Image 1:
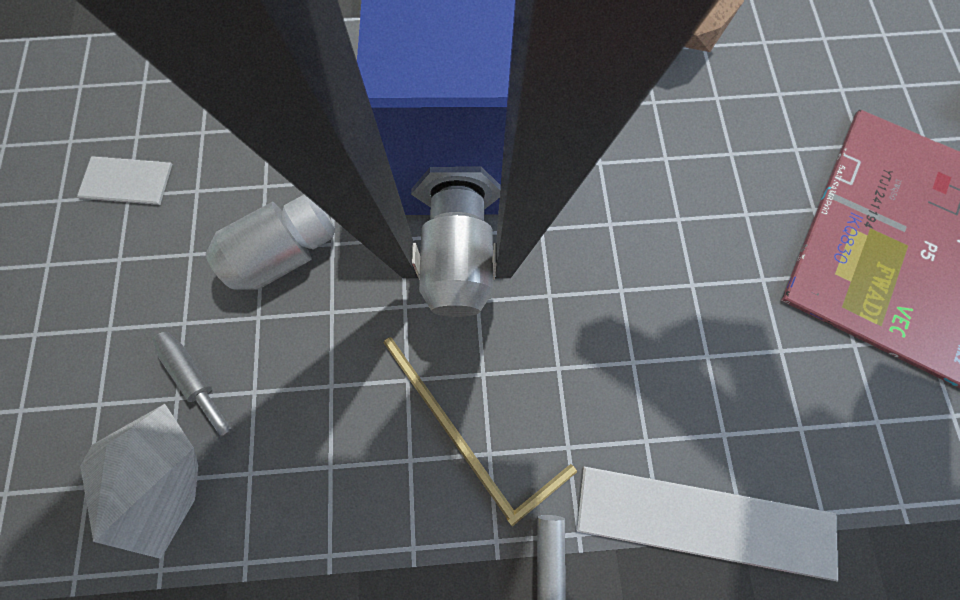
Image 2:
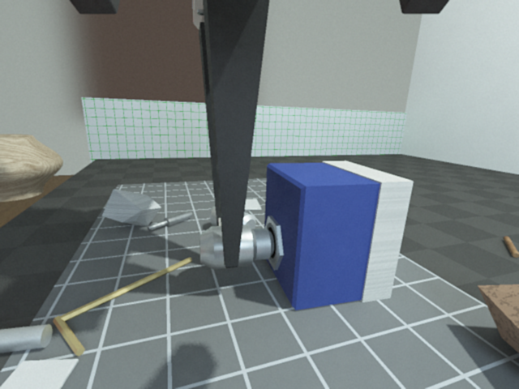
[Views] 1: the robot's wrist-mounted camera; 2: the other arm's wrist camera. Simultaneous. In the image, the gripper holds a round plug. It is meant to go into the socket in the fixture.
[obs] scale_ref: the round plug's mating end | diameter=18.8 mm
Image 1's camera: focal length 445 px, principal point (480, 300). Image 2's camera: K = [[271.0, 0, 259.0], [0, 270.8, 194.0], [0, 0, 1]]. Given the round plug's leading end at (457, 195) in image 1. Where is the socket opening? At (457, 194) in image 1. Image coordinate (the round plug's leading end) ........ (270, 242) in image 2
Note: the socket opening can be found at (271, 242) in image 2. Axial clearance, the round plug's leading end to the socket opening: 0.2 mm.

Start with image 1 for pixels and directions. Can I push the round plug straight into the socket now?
Yes. It's lined up and straight, so guide it straight in.

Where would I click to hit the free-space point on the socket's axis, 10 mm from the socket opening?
(457, 219)

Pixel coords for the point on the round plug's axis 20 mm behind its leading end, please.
(456, 247)

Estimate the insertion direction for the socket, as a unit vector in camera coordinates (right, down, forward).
[-0.01, -0.97, 0.26]

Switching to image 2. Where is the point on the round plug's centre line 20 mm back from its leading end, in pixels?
(238, 245)

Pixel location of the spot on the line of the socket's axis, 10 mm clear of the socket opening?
(255, 243)

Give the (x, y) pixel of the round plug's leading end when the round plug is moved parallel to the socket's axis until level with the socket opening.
(271, 242)

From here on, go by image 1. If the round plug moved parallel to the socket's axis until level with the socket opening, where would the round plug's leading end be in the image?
(457, 194)

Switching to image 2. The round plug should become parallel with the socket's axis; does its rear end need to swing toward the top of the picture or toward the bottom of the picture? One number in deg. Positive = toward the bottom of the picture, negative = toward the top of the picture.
0

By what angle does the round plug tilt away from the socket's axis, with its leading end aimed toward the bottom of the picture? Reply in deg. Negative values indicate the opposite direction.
0
